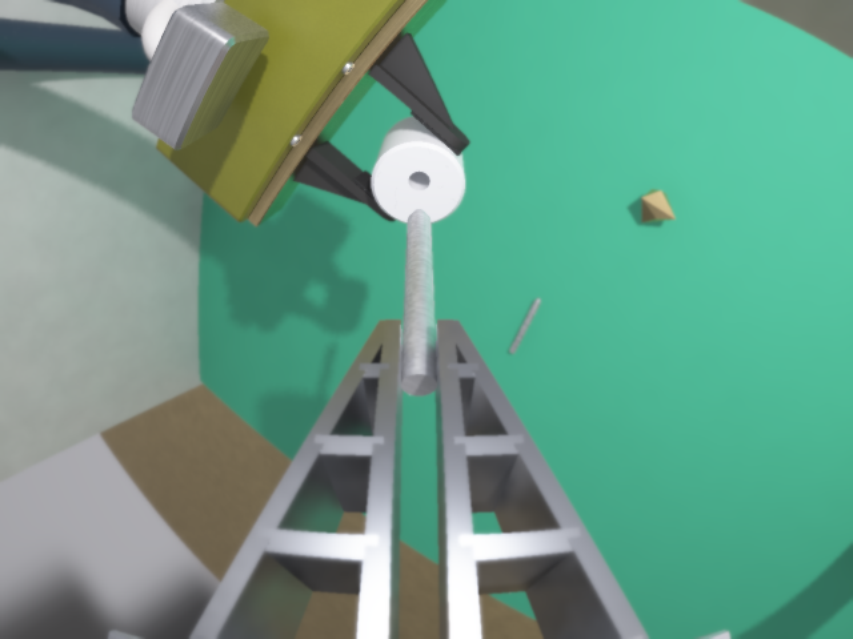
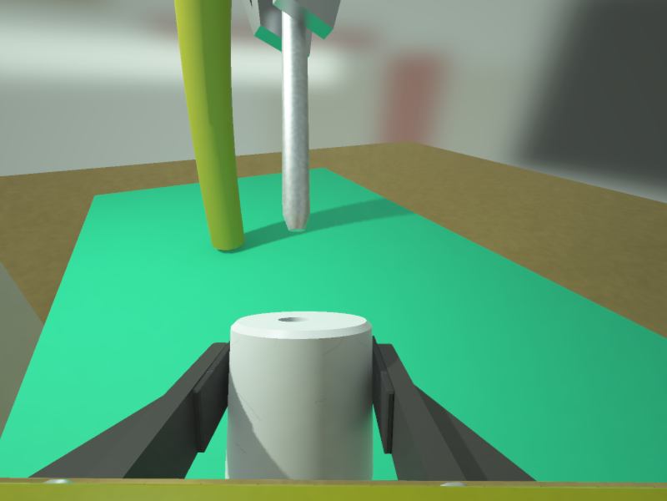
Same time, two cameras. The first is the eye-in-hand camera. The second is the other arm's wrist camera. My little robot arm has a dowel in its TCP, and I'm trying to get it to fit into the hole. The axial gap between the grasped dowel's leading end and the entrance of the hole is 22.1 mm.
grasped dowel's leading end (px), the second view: (296, 230)
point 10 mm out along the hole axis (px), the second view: (294, 278)
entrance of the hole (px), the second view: (293, 319)

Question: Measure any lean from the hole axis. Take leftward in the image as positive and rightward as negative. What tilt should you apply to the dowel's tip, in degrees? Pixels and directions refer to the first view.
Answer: -3°

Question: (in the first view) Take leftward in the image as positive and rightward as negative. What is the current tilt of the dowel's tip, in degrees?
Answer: 3°
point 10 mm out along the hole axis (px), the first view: (417, 193)
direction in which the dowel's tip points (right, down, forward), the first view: [0.00, -0.70, 0.72]
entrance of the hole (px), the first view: (419, 181)
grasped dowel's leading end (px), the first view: (419, 214)
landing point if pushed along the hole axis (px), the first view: (421, 183)
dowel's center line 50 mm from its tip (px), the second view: (294, 53)

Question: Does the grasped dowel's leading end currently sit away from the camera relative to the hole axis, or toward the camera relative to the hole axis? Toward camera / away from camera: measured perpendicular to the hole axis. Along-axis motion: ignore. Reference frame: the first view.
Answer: away

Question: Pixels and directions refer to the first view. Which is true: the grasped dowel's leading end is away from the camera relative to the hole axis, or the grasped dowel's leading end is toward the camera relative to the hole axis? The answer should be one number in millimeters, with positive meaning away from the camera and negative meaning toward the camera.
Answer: 0.9
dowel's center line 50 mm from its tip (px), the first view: (419, 328)
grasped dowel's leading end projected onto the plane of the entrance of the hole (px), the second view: (295, 318)
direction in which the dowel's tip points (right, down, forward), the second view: [0.02, 0.99, -0.13]

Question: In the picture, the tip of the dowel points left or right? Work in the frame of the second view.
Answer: right

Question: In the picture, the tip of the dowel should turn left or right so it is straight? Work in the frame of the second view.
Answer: left

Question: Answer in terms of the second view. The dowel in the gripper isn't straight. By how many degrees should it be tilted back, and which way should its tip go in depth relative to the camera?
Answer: 2°, tip away from the camera

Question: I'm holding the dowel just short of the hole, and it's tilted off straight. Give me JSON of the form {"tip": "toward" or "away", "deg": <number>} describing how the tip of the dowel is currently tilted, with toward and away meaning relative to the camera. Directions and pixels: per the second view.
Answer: {"tip": "toward", "deg": 2}
